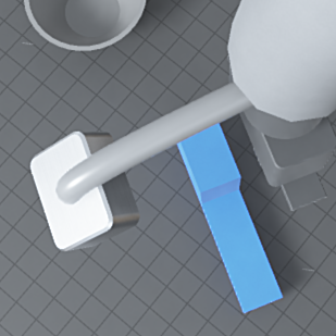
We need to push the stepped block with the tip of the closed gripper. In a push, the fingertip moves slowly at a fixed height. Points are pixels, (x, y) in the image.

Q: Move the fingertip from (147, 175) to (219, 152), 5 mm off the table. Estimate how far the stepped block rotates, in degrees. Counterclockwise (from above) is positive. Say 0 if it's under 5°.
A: -14
